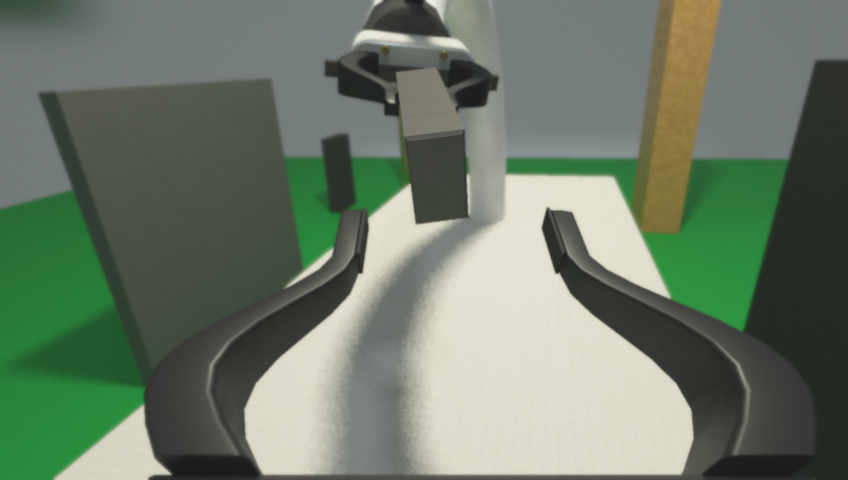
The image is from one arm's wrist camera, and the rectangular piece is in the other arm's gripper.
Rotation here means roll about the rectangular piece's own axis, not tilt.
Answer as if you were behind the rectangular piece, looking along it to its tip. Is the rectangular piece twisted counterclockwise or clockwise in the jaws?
Clockwise
